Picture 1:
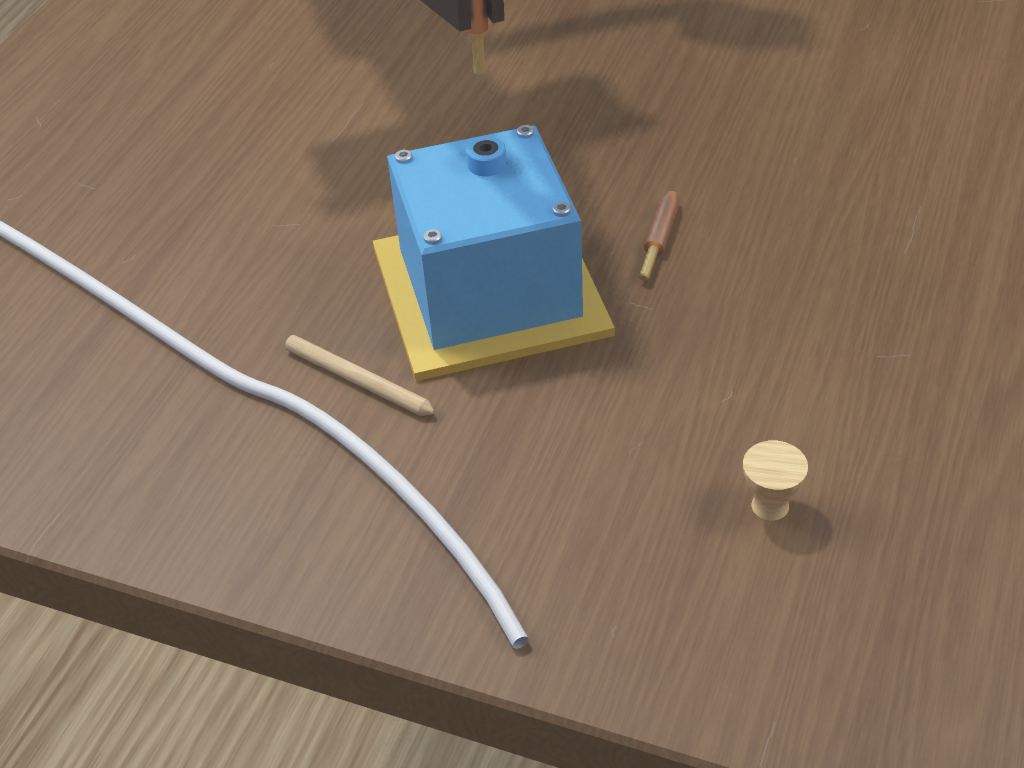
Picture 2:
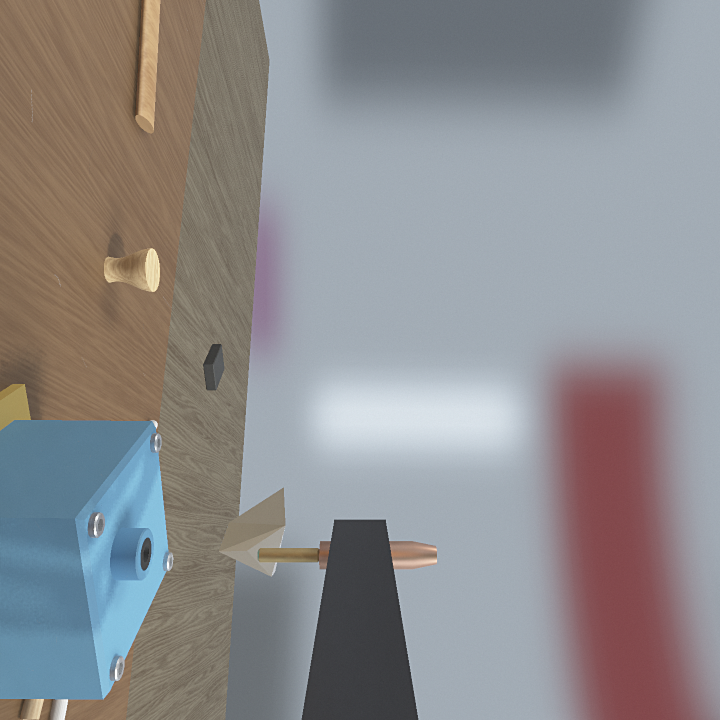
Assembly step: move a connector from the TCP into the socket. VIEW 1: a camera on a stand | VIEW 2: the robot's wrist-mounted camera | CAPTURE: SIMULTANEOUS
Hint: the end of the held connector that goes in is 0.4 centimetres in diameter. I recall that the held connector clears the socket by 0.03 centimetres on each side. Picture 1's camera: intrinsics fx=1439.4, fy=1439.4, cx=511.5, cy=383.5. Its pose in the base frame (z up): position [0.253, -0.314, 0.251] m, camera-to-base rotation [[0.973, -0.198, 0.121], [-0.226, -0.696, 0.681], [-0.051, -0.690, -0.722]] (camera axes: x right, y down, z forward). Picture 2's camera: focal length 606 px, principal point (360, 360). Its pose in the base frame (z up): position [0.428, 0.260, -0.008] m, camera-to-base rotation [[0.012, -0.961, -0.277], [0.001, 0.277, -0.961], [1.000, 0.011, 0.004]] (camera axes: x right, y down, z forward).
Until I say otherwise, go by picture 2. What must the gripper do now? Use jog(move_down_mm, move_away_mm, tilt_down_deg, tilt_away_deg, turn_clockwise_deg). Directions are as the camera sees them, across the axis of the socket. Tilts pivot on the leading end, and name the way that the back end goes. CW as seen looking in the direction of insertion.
jog(0.0, 0.0, 1, 0, 0)
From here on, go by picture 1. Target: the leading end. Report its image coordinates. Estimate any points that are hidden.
(479, 72)
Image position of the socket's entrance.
(485, 147)
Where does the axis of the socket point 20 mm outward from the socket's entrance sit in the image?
(482, 102)
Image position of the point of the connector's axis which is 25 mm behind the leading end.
(475, 9)
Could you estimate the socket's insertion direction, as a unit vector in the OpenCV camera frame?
[0.05, 0.69, 0.72]
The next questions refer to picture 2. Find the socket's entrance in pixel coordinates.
(145, 553)
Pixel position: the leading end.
(258, 555)
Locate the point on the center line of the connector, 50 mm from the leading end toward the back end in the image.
(430, 555)
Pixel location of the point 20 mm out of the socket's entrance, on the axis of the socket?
(214, 554)
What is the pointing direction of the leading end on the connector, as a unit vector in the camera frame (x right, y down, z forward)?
[-1.00, 0.00, 0.00]
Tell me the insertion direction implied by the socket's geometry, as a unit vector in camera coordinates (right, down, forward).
[-1.00, -0.01, 0.00]
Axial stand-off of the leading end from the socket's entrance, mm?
32.5 mm
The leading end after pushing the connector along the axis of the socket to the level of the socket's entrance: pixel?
(145, 553)
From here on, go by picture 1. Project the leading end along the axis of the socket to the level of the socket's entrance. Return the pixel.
(485, 147)
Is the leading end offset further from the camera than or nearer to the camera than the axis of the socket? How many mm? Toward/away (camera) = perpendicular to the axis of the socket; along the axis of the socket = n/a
0.0 mm
